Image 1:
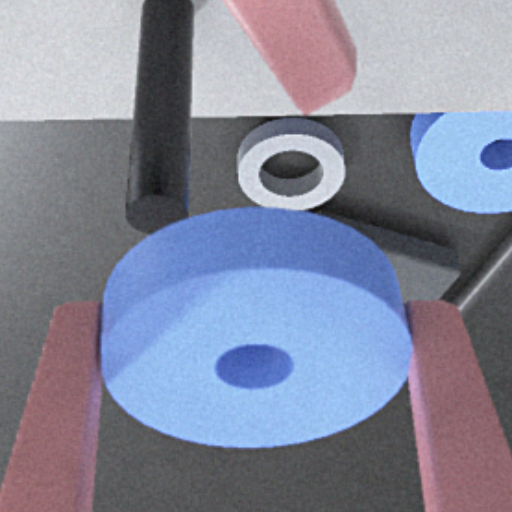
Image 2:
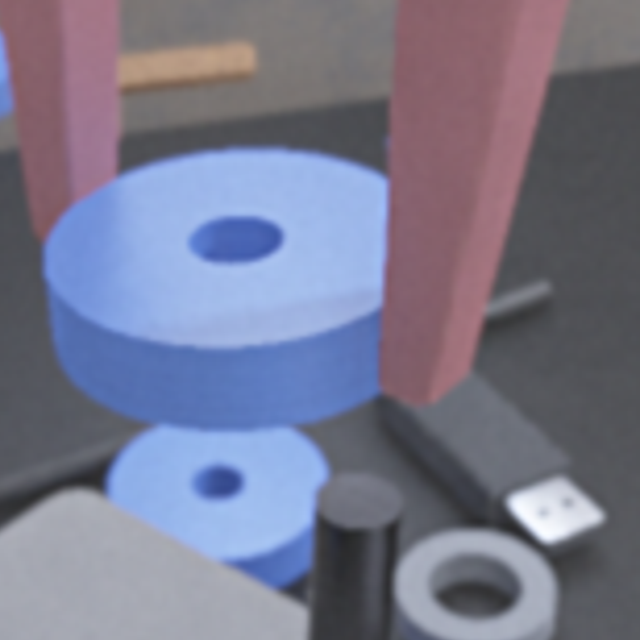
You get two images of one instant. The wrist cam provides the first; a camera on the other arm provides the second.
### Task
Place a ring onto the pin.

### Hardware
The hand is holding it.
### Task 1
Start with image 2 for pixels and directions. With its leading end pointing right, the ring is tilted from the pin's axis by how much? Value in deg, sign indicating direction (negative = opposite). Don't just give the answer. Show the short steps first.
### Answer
Leading end at [241, 321]
10 mm back along its center line: [236, 237]
If it were straight, that would be at [244, 236]
The difference has a component of 7.9 px left
At about 9.98 px/mm, that's 7.9 / 9.98 = 0.8 mm
Its rear end leans asin(0.8 / 10) = 5° that way, so its leading end points right
Answer: +5
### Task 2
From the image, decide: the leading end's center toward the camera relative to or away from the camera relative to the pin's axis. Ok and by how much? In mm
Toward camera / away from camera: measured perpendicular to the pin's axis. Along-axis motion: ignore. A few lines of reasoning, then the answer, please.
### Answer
Image 2: leading end at [241, 321], pin at [357, 500]
Image 1: leading end at [248, 305], pin at [156, 215]
Let g be the gap along the axis, d the offset away from image 2's camera, and s the offset to the right in image 2
s ≈ -12.9 mm
In image 2 it looks 17.1 mm out along the axis: 0.79 g + 0.61 d + 0.03 s = 17.1
In image 1 it looks 12.7 mm across the axis (right is positive): 0.66 d - 0.75 s = 12.7
Solving: g = 18.6 mm, d = 4.6 mm
Answer: away, 4.6 mm
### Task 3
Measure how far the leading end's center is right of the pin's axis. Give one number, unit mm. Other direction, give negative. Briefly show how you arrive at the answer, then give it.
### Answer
Leading end at [241, 321], pin at [357, 500]
Gap along the axis ≈ 18.5 mm
Pushed straight on, it lands at [238, 467]
Its miss has a component of 120.7 px left
Scale that way ≈ 9.39 px/mm
Offset = 120.7 / 9.39 = 12.9 mm
Answer: -12.9
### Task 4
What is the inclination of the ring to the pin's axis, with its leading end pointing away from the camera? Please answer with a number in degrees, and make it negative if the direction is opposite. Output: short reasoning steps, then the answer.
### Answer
If it were straight, the ring would be seen about 58° from end-on
It's seen about 57° from end-on
Its rear end leans 58 - 57 = 1° toward the camera, so its leading end points away from the camera
Answer: +1
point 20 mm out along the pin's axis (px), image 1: [150, 329]
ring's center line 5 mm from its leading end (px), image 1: [251, 336]
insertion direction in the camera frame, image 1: [0.08, -0.75, 0.65]
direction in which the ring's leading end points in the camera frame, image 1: [0.04, -0.71, 0.71]
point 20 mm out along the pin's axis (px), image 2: [368, 339]
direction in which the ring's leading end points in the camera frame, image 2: [0.07, 0.87, 0.49]
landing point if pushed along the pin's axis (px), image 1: [246, 198]
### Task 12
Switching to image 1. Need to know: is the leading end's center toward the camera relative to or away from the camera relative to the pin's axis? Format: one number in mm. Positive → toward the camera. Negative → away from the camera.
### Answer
+4.3
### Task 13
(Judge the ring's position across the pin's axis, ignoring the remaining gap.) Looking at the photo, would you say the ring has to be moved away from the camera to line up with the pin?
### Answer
Yes
